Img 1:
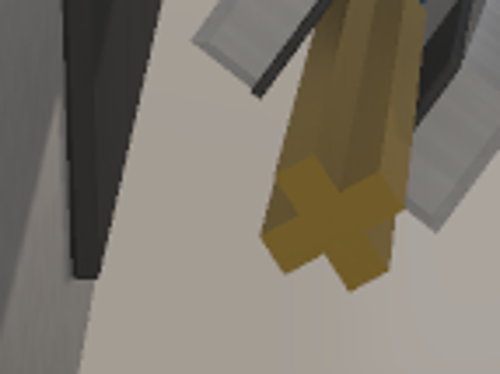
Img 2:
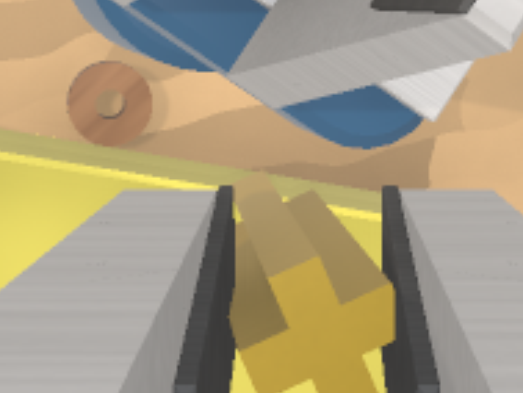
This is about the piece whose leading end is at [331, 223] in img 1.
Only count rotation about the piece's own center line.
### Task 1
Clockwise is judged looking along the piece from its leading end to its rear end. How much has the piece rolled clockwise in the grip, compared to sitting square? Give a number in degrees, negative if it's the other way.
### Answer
+23
